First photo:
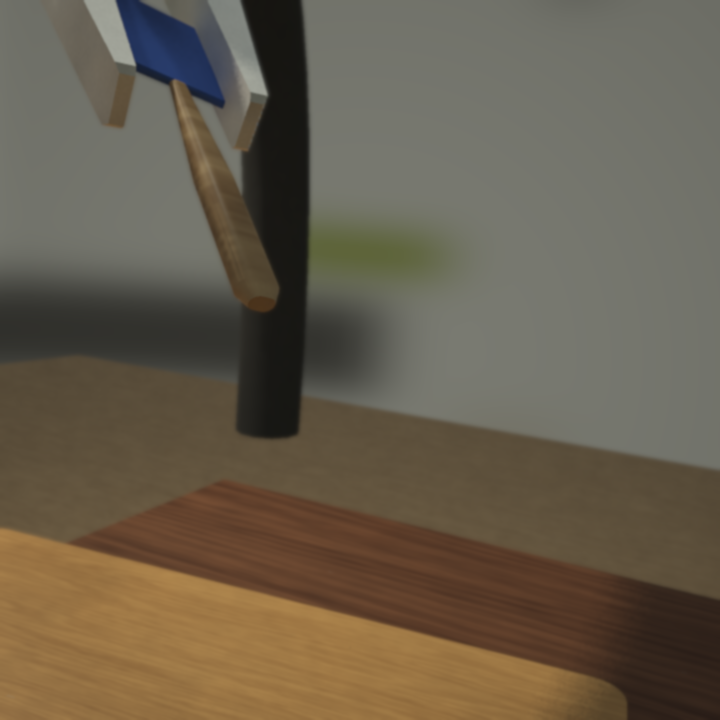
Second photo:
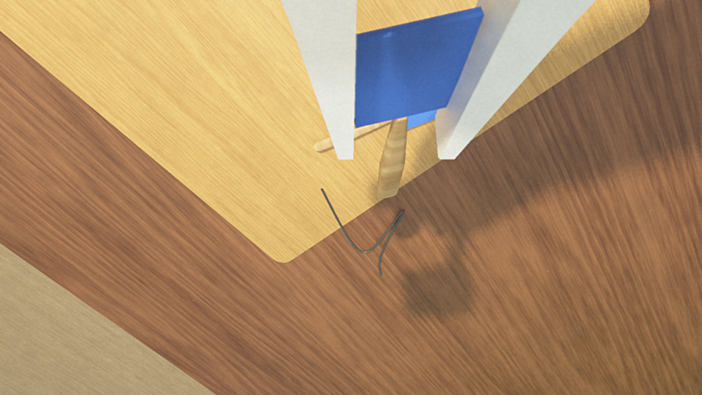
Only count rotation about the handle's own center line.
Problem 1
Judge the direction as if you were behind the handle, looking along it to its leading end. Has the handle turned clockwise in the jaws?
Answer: no
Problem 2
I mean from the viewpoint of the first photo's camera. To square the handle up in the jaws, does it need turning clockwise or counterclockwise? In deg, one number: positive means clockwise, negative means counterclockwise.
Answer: -13.1
